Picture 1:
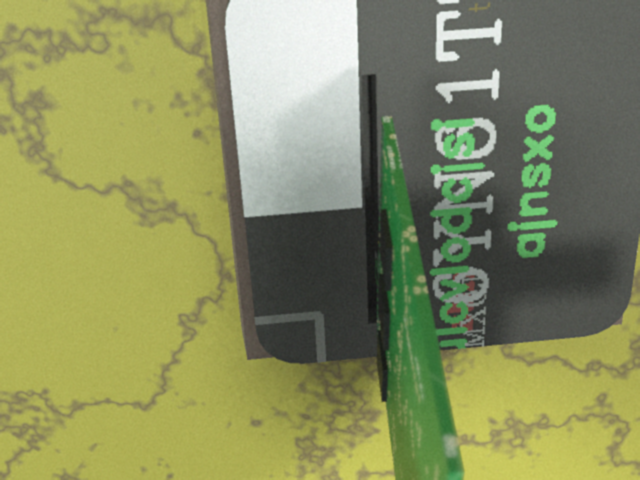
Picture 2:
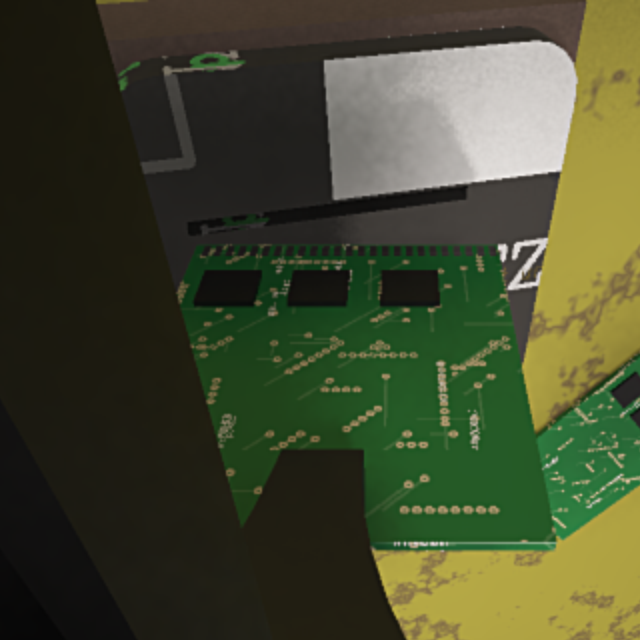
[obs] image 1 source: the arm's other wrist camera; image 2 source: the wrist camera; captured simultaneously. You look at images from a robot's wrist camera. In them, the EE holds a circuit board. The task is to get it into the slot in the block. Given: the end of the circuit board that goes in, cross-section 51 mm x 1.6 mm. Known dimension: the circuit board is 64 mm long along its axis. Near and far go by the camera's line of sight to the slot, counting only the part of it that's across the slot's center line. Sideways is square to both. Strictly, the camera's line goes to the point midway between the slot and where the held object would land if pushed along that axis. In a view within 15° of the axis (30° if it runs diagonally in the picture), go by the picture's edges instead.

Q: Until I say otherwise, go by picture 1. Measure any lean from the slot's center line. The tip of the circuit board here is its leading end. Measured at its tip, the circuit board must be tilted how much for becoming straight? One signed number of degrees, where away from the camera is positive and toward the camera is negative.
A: +13.7°

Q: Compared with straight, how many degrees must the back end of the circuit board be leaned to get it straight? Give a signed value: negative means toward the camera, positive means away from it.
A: -13.7°

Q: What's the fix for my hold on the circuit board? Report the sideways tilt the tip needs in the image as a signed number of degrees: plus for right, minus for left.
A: -8.0°

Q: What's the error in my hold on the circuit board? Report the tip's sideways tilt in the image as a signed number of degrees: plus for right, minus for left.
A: 8.0°

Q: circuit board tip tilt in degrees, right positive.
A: 8.0
